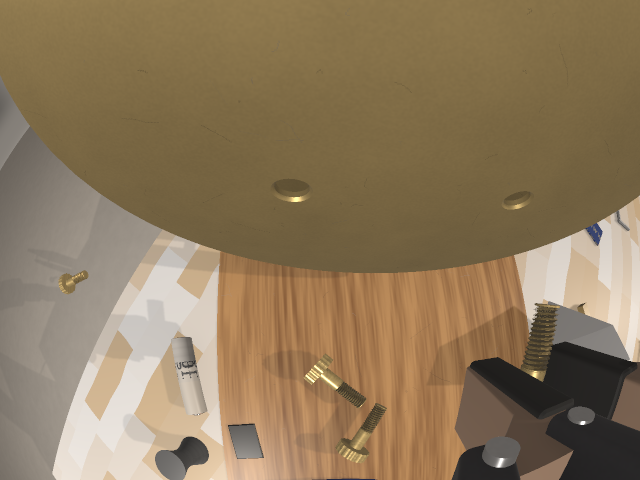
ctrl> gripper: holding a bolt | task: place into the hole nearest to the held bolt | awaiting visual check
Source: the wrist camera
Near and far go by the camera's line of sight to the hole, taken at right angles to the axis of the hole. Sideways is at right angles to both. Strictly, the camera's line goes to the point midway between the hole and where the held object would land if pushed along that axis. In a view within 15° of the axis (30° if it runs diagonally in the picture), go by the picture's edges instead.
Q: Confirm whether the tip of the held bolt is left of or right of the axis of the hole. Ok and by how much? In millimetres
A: 2.3 mm right
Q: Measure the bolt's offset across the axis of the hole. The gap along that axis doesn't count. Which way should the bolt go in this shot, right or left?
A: It should go left.
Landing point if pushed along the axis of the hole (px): [524, 198]
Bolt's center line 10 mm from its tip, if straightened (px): [550, 341]
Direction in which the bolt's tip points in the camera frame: [0.18, -0.98, 0.11]
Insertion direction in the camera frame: [0.04, -0.93, 0.37]
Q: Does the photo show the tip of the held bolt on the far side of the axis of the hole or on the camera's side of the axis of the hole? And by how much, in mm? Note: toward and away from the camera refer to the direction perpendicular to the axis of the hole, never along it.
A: 0.2 mm to the camera's side
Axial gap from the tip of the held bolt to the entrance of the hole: 31.4 mm
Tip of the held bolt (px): [547, 304]
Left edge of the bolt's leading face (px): [534, 302]
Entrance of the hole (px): [518, 200]
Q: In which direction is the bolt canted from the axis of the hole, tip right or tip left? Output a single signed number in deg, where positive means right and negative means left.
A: 17
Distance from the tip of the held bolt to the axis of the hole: 2.3 mm
